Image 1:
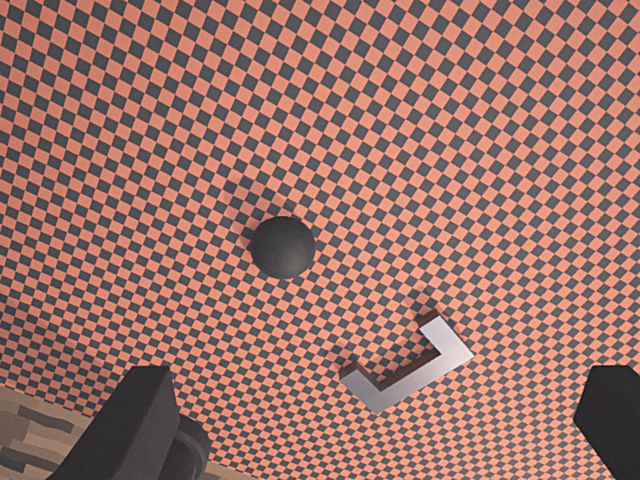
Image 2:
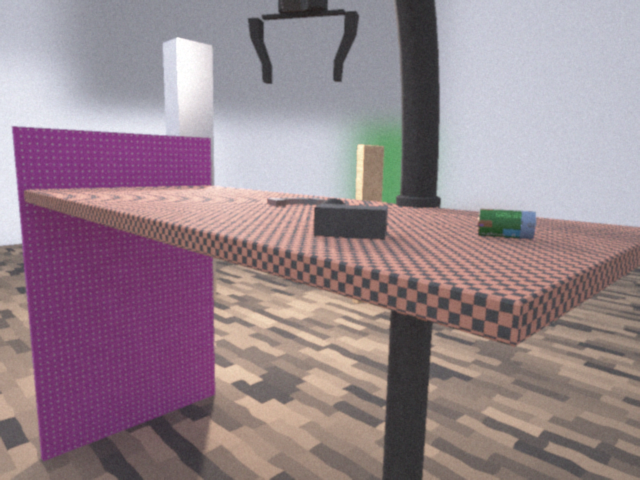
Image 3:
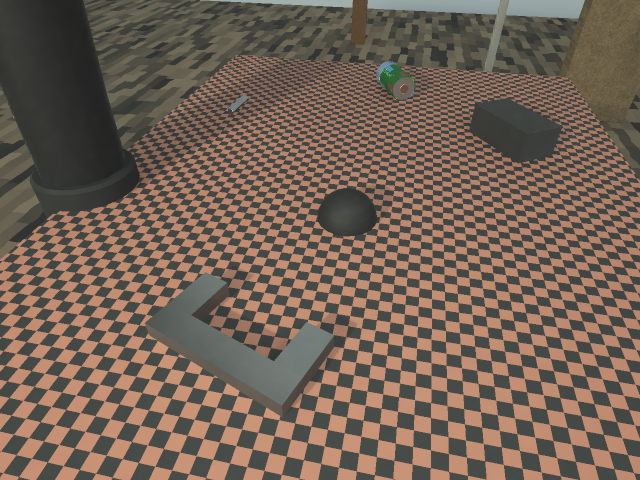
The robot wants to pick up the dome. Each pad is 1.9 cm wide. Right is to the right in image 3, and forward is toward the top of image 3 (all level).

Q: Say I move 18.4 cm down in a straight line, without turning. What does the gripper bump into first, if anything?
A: Nothing
